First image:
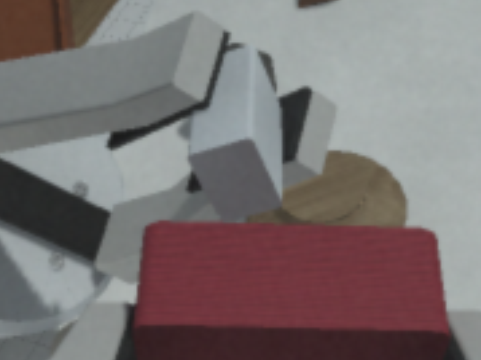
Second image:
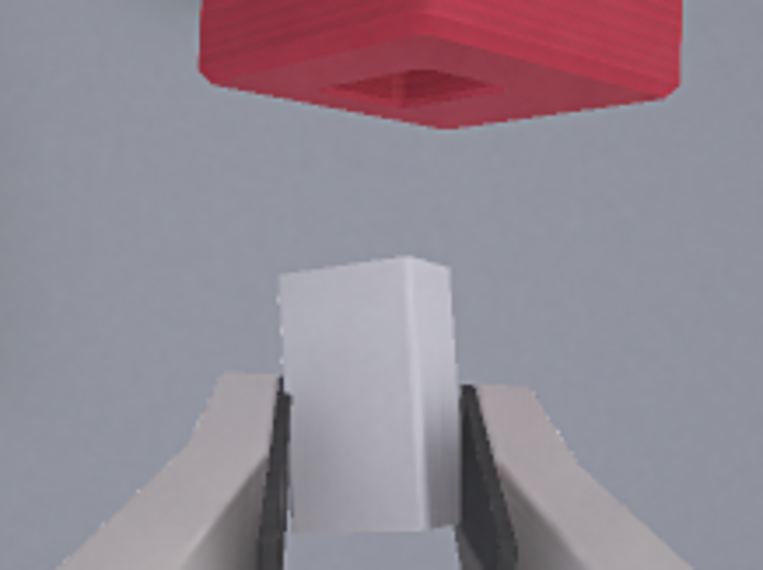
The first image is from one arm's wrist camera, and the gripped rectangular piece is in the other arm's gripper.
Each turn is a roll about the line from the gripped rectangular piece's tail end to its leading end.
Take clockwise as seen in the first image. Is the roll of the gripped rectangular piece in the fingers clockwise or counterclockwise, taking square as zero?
clockwise
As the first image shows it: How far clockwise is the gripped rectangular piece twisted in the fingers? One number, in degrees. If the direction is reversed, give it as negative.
+29
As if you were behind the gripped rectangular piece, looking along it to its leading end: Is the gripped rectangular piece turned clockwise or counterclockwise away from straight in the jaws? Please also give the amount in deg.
29° counterclockwise
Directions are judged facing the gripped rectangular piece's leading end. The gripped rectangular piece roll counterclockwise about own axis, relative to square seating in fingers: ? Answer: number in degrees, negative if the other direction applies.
-29
